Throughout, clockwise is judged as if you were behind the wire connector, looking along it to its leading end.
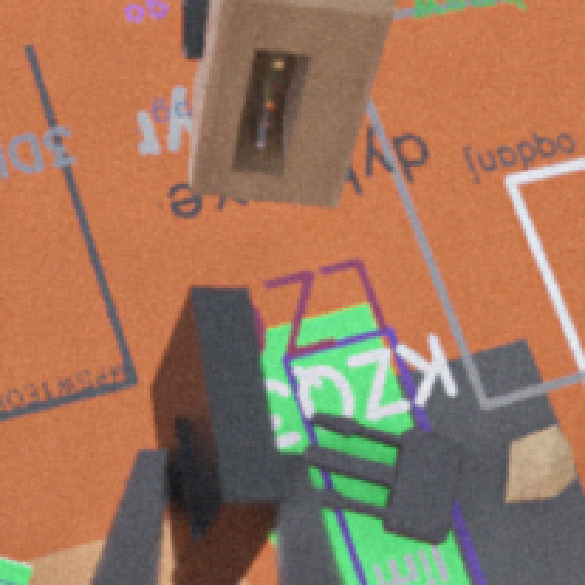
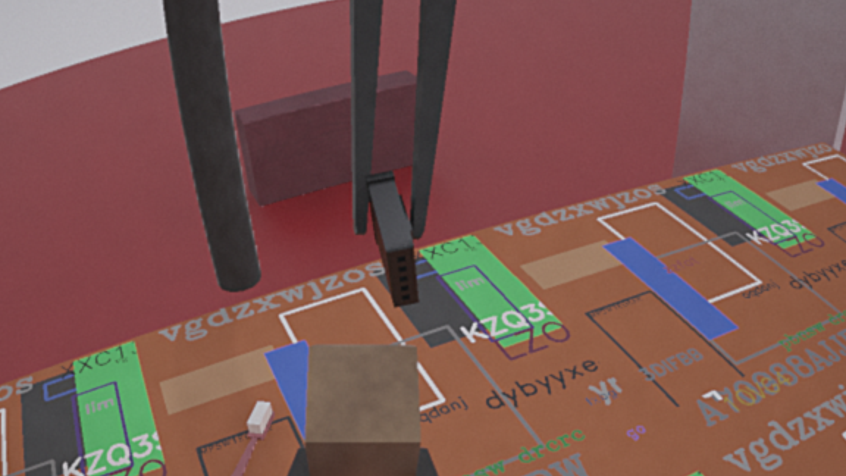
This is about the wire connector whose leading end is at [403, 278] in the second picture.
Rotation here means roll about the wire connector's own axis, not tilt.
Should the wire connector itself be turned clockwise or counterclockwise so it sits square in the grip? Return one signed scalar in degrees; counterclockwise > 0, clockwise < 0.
14

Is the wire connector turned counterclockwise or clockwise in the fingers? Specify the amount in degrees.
Clockwise, 14°
